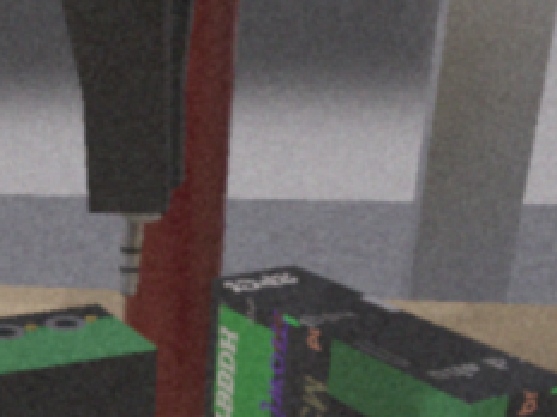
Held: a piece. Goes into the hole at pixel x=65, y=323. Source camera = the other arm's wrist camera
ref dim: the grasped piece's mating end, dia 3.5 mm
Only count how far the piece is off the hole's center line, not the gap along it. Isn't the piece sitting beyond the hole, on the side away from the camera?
No
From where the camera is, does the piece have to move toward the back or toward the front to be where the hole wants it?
back
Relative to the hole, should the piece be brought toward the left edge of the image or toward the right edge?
It should be brought toward the left edge.
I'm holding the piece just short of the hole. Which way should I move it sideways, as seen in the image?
Left.
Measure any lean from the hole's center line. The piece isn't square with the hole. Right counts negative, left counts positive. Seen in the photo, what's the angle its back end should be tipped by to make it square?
4°
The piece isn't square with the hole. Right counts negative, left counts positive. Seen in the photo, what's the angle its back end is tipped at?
-4°
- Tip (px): (126, 293)
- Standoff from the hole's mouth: 6 mm
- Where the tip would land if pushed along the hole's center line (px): (125, 328)
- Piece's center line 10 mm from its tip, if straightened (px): (127, 238)
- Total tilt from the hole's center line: 4°
